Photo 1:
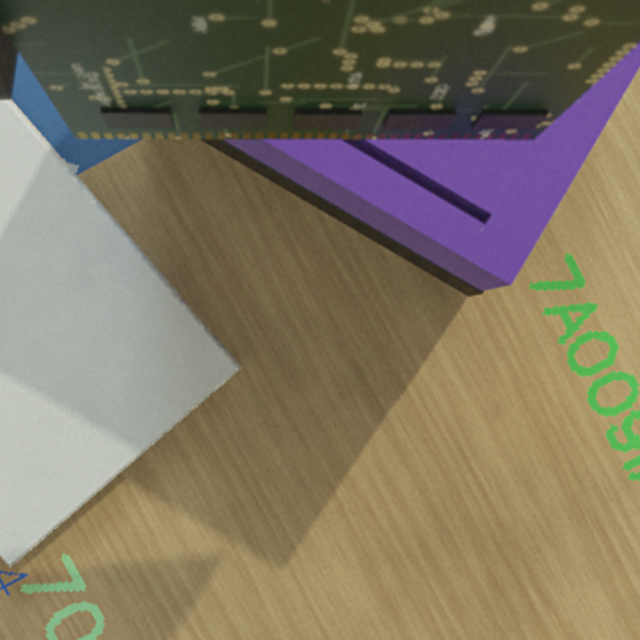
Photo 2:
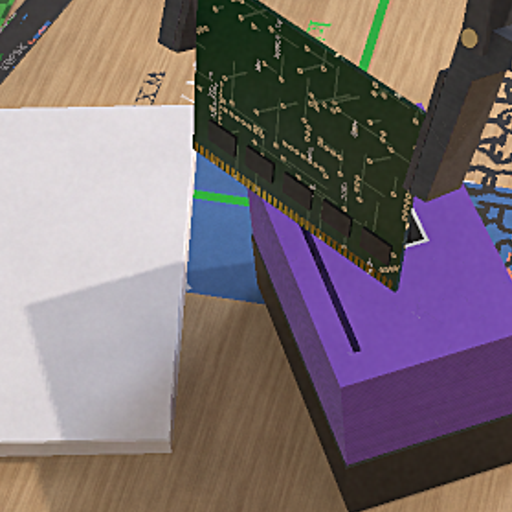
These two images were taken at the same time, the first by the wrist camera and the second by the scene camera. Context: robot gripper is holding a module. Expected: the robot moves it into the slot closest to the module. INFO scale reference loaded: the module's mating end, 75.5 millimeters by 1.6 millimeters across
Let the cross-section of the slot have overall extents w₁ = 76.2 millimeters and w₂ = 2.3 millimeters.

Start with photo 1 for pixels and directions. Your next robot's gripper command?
Tilt the module's rear end 5.5° left and 4.8° down in the image, pivoting on its lower end. Roll it 31.1° clockwise, as seen from its rear end. Move the module 7.6 mm up in the image. Then guide it straight in.
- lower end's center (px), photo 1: (309, 134)
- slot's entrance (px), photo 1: (313, 116)
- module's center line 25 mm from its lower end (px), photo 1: (320, 86)
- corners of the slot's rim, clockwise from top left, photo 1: (143, 9), (487, 211), (481, 222), (137, 20)
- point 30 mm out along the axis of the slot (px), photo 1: (307, 77)
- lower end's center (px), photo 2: (293, 218)
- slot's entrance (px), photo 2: (315, 253)
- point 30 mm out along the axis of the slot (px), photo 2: (309, 185)
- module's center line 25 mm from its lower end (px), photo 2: (298, 157)
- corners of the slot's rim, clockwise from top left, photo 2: (274, 166), (281, 164), (360, 348), (352, 350)
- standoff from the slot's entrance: 22.7 mm
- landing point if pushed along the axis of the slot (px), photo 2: (298, 269)
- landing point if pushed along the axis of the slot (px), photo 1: (313, 157)

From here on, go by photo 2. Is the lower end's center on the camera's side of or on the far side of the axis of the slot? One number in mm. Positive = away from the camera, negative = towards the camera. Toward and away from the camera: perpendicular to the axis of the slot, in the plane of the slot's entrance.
-5.3

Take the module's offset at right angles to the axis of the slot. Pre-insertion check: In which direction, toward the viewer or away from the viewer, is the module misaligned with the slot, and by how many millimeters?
Toward the viewer, 5.3 mm
